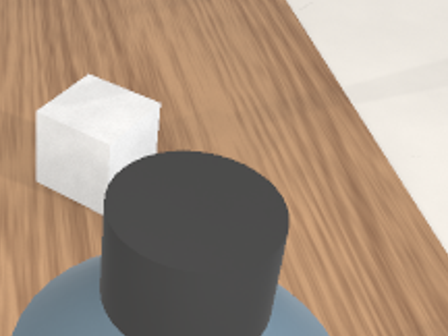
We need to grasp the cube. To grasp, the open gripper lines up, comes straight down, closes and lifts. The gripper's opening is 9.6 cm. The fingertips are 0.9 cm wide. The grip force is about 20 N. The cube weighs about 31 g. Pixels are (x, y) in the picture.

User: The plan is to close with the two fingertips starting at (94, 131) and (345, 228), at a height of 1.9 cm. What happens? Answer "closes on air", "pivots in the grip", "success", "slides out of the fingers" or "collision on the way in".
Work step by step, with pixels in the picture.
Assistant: Way in: a finger hits the cube at (100, 95).
Answer: collision on the way in
